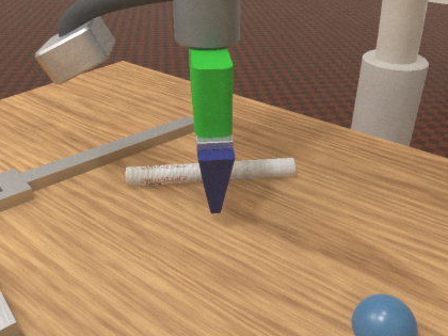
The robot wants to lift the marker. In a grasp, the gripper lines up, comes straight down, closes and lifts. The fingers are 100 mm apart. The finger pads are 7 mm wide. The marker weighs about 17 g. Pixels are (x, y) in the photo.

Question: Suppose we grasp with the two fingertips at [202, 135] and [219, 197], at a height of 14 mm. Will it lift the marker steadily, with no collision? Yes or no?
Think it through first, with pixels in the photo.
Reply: Way in: clear.
The fingers overlap it by 2 mm from their tips.
They meet a corner or a slope.
That's too steep for friction to hold.
Answer: No
